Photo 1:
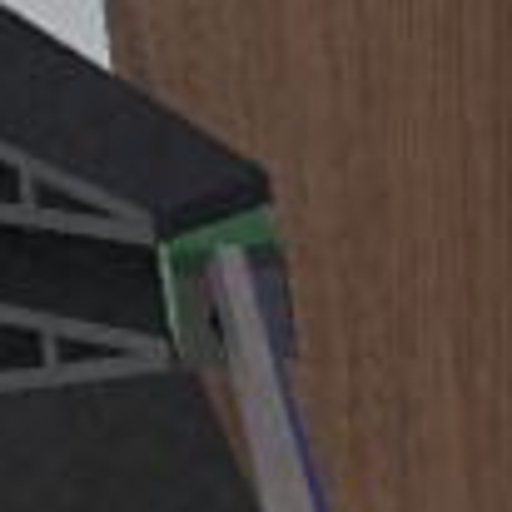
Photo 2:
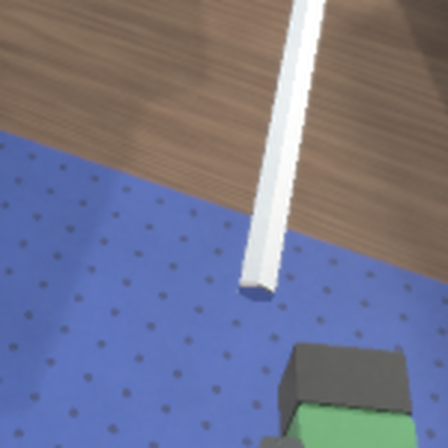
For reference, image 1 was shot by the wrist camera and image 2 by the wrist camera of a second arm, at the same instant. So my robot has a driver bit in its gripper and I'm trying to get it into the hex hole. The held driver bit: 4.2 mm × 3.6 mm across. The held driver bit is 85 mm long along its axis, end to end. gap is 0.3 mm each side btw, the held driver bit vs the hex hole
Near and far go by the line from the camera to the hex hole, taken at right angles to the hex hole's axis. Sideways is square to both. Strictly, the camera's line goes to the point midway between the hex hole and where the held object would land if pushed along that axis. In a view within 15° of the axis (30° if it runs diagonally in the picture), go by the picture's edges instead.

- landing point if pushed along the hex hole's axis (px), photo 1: (220, 240)
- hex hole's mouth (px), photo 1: (234, 317)
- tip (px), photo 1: (229, 261)

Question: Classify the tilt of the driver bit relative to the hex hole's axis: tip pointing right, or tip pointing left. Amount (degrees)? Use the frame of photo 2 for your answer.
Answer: 10.5 degrees left

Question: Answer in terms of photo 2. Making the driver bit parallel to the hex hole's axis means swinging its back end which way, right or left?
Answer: left
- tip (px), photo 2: (255, 294)
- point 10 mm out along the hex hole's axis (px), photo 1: (247, 353)

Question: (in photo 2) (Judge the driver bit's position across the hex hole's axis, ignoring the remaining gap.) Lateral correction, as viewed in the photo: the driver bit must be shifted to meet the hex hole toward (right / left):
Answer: Right

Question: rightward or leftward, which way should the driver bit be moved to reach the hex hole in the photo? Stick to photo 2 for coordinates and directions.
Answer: rightward
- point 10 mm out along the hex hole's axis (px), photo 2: (330, 278)
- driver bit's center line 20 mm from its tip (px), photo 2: (282, 144)
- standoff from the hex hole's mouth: 7 mm
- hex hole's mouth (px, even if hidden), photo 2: (338, 368)
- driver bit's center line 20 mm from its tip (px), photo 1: (259, 376)

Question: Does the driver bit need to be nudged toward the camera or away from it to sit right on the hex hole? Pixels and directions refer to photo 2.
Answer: Away from it

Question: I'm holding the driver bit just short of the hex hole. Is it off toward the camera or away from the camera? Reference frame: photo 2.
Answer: It's off toward the camera.
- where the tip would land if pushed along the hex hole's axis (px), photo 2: (257, 357)

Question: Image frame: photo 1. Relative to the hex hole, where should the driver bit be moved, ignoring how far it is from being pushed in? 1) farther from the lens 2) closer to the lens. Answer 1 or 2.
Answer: 1

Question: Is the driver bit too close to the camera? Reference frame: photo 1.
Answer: Yes.
